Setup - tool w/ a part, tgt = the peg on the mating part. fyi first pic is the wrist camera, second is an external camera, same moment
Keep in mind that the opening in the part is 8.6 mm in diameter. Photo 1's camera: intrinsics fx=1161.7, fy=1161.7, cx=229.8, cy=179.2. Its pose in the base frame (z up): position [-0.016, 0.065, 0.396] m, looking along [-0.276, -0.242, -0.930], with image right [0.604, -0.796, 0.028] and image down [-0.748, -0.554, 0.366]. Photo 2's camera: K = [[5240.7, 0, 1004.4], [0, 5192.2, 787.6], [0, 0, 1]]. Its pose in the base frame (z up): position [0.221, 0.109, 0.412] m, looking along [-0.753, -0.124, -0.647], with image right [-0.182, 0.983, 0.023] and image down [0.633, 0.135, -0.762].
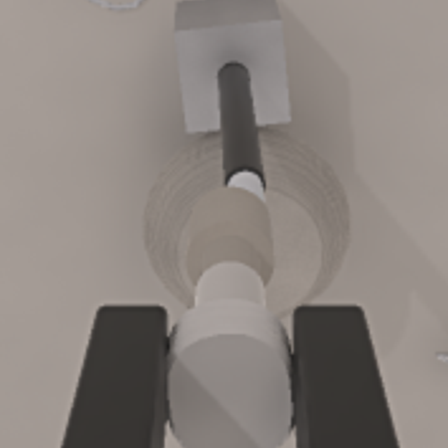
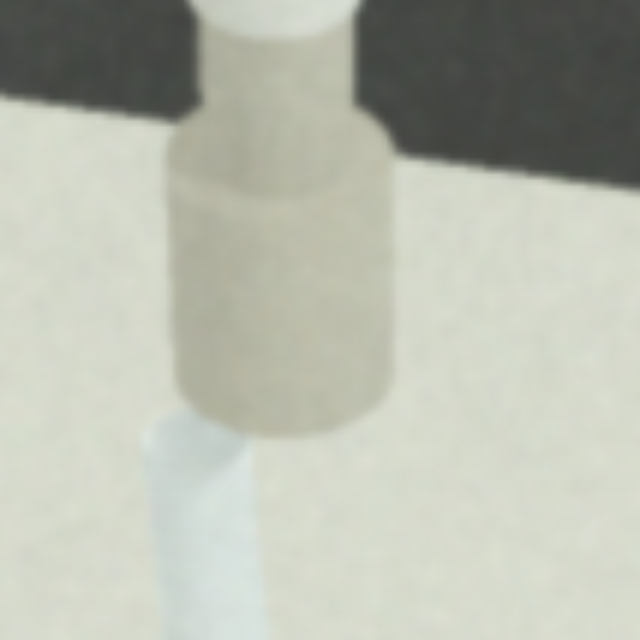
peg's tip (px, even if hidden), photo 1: (251, 242)
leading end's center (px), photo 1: (230, 224)
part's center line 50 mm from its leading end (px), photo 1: (230, 330)
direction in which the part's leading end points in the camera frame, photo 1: [0.00, -0.31, 0.95]
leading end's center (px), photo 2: (284, 372)
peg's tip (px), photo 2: (194, 433)
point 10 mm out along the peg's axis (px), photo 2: (184, 328)
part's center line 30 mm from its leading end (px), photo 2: (276, 47)
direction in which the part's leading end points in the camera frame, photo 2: [-0.07, 0.74, 0.67]
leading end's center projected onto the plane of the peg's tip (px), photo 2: (292, 478)
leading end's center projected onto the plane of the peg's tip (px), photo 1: (228, 205)
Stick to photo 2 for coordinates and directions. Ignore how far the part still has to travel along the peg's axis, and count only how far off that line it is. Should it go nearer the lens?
No
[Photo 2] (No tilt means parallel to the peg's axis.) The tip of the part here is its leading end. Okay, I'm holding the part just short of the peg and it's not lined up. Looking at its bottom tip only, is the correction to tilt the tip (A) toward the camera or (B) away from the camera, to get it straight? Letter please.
A
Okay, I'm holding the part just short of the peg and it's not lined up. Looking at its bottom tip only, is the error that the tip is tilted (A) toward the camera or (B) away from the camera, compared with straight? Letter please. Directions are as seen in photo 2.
B
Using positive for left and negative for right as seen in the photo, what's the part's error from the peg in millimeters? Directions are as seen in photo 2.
-7.2 mm
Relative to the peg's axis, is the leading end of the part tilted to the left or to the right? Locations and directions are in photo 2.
left
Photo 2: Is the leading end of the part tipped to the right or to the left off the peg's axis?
left
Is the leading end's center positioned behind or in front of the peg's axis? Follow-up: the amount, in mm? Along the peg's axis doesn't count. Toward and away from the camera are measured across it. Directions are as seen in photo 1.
in front, 9.1 mm
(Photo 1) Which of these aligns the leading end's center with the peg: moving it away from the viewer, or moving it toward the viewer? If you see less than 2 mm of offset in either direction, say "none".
away
